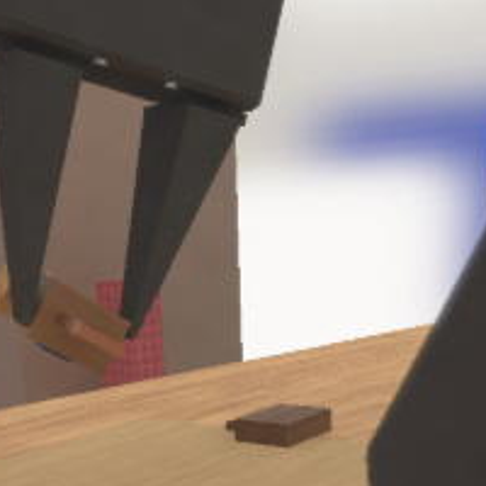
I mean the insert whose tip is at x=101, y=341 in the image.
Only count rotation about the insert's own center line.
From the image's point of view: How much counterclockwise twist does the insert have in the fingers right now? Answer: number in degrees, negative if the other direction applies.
-19
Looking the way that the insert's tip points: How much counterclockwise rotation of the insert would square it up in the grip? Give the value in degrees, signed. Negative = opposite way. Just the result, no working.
-19
